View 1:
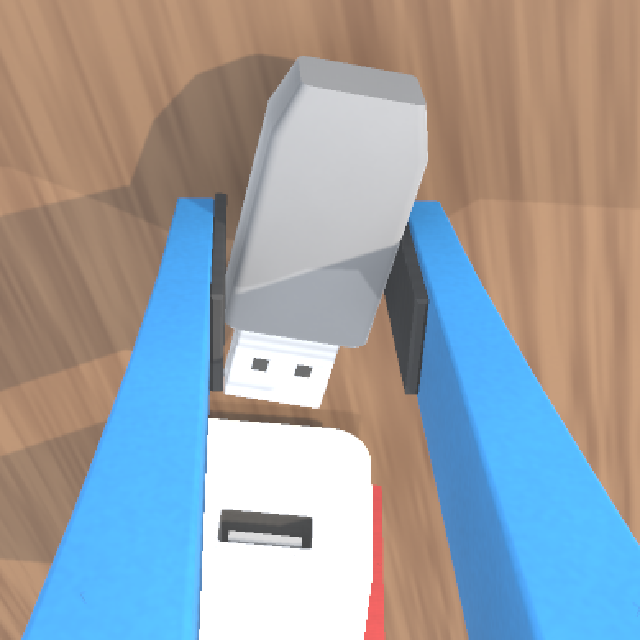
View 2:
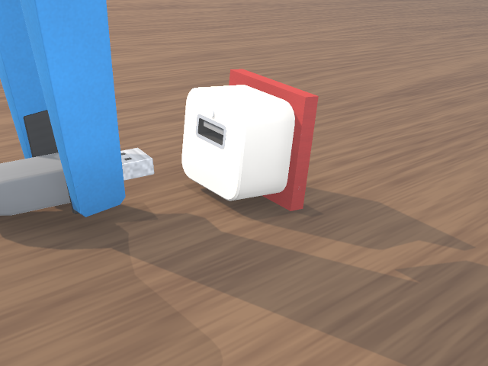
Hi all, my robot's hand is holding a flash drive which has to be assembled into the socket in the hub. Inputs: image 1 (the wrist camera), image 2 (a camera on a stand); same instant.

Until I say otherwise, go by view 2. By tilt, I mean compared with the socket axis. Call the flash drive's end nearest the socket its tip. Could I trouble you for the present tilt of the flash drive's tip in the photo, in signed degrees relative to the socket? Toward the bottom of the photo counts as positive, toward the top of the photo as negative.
-4.4°
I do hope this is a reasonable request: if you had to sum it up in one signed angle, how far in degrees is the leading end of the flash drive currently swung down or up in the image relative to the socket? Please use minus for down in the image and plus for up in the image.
+4.4°
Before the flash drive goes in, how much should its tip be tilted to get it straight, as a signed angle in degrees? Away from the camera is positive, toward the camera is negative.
+13.4°
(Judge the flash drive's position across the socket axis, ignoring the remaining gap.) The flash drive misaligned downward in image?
Yes
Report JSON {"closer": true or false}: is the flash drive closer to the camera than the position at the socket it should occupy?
{"closer": false}
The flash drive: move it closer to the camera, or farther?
Closer
